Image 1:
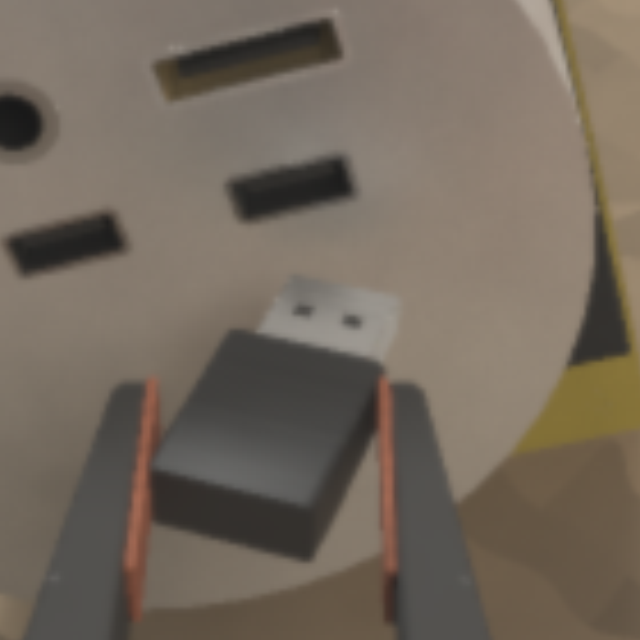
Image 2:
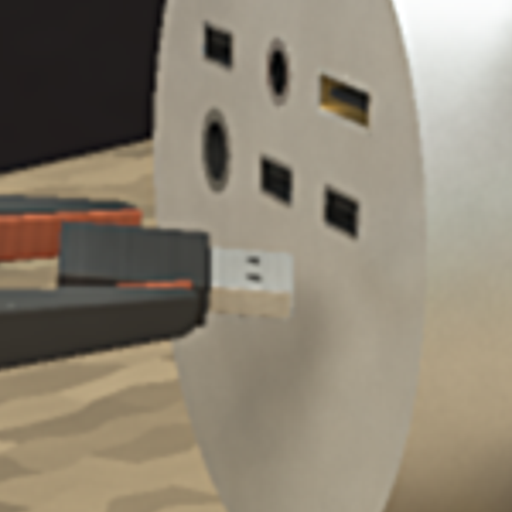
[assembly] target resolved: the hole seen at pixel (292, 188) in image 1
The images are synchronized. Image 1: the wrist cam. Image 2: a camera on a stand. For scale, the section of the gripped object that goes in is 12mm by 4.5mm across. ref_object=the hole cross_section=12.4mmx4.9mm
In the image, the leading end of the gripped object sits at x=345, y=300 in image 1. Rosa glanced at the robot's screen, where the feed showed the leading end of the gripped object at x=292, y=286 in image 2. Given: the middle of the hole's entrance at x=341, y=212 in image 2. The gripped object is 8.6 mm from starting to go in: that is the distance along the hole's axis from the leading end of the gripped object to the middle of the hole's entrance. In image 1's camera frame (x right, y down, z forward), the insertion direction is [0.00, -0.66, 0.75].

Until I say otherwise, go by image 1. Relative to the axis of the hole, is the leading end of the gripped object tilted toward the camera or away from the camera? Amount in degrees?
toward, 1 deg
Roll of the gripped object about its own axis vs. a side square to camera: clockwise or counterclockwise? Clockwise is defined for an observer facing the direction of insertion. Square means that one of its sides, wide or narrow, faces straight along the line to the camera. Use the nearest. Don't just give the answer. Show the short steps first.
Across its leading end, its midline runs from x=291, y=289 to x=399, y=312
Square to the camera, that would run from x=295, y=273 to x=395, y=327
So it's rolled about 21° counterclockwise
Answer: counterclockwise
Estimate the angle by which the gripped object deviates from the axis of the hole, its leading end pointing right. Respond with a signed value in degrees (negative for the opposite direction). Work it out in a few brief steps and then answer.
Leading end at x=345, y=300
30 mm back along its center line: x=242, y=490
If it were straight, that would be at x=348, y=498
The difference has a component of 105.9 px left
At about 10.84 px/mm, that's 105.9 / 10.84 = 9.8 mm
Its back end leans asin(9.8 / 30) = 19° that way, so its leading end points right
Answer: 19
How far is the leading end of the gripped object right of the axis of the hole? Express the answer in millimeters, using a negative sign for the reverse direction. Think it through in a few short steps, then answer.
Leading end at x=345, y=300, hole at x=292, y=188
Gap along the axis ≈ 8.6 mm
Pushed straight in, it lands at x=344, y=253
Its miss has a component of 52.4 px right
Scale that way ≈ 9.27 px/mm
Offset = 52.4 / 9.27 = 5.7 mm
Answer: 5.7
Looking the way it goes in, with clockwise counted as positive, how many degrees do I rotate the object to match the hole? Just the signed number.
-16
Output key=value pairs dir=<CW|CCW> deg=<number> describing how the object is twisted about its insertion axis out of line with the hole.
dir=CW deg=16
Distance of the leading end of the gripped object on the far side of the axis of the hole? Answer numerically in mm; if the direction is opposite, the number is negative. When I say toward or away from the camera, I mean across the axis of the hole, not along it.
8.4
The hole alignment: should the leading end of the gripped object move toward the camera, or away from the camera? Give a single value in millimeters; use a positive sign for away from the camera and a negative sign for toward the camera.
-8.4
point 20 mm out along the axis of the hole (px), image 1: x=289, y=301
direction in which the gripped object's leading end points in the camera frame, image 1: [0.33, -0.64, 0.70]
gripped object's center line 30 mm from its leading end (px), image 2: x=82, y=269
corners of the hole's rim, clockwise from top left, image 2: x=325, y=188, x=358, y=203, x=357, y=237, x=325, y=221
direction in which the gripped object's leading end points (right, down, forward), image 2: [1.00, 0.08, 0.06]
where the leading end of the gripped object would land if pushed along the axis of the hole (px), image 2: x=347, y=282
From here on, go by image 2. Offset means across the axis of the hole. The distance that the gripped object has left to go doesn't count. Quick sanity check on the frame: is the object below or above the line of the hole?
Below
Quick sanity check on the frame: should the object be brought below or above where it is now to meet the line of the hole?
Above
